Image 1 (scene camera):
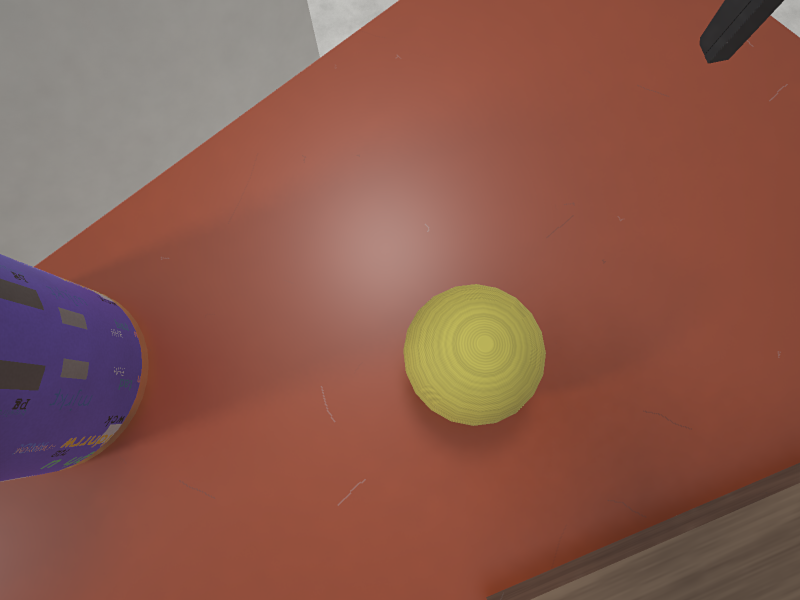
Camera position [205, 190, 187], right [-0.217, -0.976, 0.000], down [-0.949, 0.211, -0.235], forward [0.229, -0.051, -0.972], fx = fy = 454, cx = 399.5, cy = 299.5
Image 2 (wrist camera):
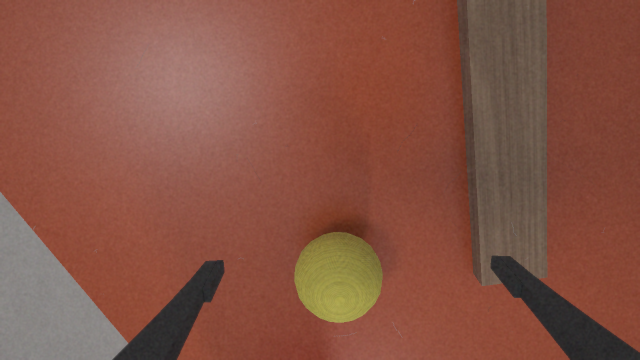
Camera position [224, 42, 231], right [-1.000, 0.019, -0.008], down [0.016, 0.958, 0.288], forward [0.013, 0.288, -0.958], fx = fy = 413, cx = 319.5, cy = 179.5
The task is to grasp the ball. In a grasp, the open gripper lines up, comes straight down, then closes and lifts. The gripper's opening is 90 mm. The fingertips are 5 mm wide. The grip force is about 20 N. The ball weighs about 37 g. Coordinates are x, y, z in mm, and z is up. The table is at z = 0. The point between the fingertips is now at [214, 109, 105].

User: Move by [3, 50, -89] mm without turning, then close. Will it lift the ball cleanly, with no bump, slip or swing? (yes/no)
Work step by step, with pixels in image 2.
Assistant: Open fingertips: [260, 268] and [416, 266]
Their height above the table: 17 mm
Way in: clear.
The fingers overlap it by 33 mm from their tips.
Width at the pads: 48 mm
Once gripped, the pads press on it head-on.
Weight: about 37 g
Center of mass: [338, 276], 1 mm horizontally from the middle of where it's gripped
The pads can hold that.
Answer: yes
